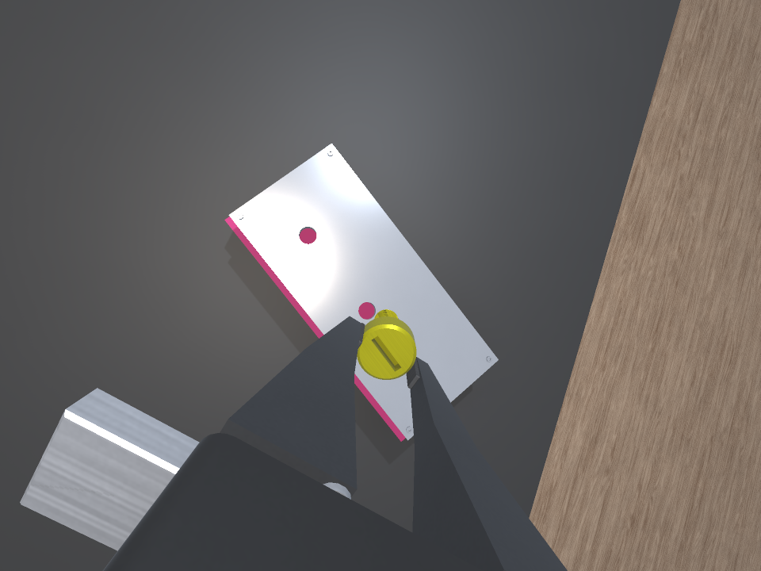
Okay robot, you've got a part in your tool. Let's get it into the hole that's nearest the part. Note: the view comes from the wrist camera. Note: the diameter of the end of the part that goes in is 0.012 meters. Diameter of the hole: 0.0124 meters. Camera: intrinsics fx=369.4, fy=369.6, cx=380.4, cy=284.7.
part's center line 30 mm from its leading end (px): (386, 345)
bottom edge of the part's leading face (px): (386, 332)
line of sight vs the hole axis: 7°
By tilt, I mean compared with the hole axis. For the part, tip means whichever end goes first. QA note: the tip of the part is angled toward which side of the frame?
Right
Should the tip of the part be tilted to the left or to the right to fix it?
The tip should be tilted to the left.
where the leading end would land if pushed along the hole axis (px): (365, 316)
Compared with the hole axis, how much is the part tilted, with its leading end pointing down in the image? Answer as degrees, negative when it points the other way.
-17
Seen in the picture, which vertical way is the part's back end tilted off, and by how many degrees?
Down, 17°
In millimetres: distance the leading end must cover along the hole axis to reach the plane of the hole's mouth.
Can't tell exactly when looking along the axis: roughly 83 to 110 mm. A side view would settle it.
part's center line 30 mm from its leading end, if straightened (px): (398, 323)
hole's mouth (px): (367, 310)
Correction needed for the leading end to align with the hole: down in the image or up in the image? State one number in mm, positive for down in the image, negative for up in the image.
-4.0
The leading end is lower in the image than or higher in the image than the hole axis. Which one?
lower
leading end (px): (386, 320)
